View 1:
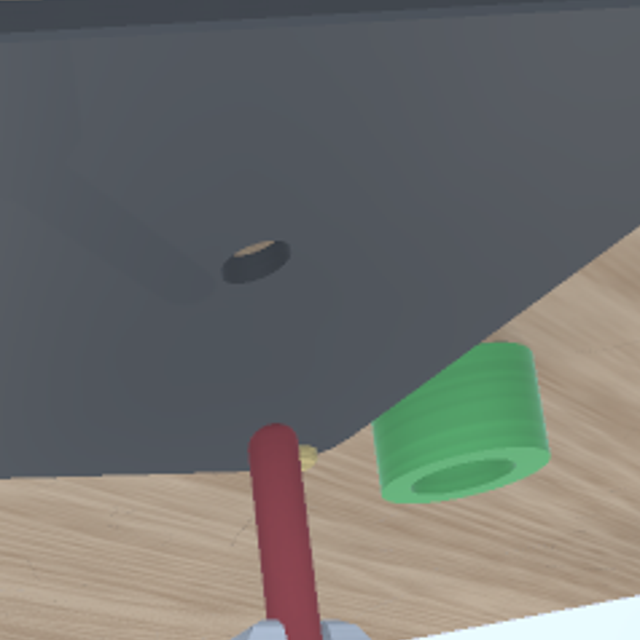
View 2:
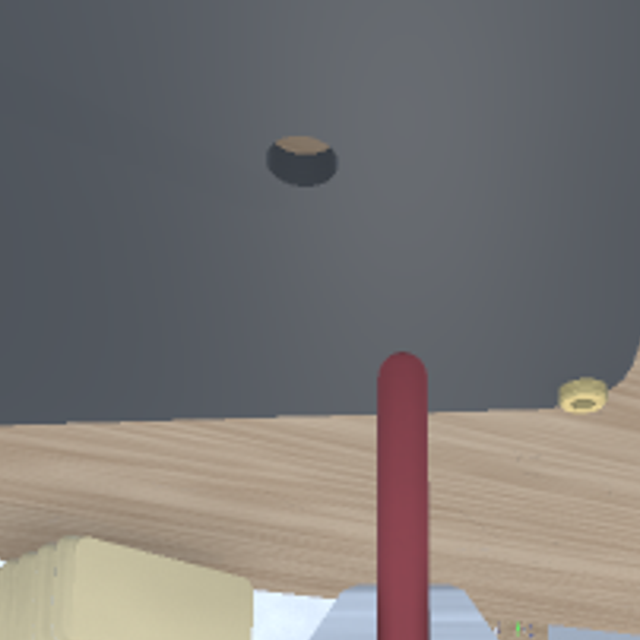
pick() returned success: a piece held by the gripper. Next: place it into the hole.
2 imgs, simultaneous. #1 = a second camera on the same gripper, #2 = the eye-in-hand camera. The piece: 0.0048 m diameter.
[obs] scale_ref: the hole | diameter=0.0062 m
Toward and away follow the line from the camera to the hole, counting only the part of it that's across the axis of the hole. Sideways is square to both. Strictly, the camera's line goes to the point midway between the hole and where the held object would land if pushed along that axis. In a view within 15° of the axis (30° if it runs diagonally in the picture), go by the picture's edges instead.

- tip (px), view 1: [270, 426]
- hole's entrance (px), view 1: [255, 263]
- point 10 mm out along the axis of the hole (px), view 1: [265, 353]
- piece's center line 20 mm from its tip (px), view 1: [290, 594]
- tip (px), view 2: [402, 355]
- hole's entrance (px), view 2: [302, 162]
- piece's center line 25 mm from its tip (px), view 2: [403, 606]
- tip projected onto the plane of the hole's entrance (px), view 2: [402, 252]
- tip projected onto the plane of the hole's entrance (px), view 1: [260, 339]
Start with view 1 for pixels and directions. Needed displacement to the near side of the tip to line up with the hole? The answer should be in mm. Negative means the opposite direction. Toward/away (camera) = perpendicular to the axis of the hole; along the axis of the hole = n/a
15.3
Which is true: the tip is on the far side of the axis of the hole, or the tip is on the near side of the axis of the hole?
far side
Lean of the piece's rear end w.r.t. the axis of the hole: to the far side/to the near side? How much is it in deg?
0 degrees
